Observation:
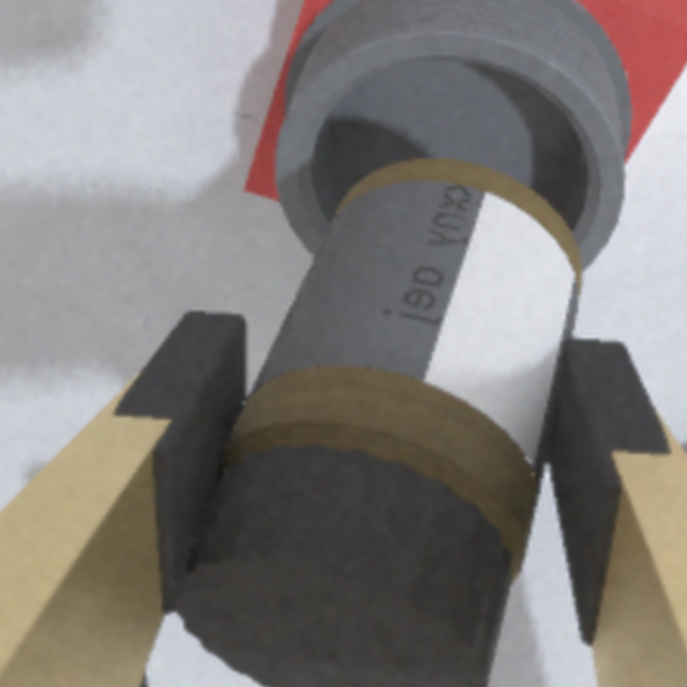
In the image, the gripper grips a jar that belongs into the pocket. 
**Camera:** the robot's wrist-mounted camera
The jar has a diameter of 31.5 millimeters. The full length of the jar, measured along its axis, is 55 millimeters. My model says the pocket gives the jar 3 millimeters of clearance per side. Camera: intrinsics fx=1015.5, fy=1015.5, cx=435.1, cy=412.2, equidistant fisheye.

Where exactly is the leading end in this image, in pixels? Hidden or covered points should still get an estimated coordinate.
(458, 253)
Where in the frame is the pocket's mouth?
(448, 189)
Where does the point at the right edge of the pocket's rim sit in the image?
(586, 206)
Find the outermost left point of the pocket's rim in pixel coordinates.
(309, 174)
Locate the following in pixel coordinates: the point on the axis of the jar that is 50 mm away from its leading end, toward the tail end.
(340, 604)
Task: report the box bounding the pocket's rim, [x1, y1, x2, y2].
[310, 66, 588, 293]
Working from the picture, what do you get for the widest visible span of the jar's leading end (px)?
222 px
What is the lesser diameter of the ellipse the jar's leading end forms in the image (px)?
163 px
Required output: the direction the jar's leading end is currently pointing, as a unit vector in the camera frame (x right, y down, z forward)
[0.23, -0.75, 0.62]
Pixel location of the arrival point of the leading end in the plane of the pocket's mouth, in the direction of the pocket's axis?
(464, 189)
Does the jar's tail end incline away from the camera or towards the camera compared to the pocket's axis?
Away
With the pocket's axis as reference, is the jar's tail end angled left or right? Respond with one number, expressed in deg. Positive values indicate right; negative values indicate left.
-8.6
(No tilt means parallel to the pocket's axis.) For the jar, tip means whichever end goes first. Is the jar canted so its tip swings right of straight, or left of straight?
Right
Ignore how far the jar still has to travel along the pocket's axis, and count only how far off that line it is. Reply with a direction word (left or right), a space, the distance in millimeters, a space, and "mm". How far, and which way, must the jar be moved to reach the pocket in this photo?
left 2.2 mm
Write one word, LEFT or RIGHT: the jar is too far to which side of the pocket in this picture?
RIGHT
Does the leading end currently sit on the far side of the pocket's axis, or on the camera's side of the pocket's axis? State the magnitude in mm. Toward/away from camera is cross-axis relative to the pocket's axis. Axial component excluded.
Camera's side, 0.2 mm
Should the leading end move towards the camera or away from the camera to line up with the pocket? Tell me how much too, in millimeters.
Away, 0.2 mm
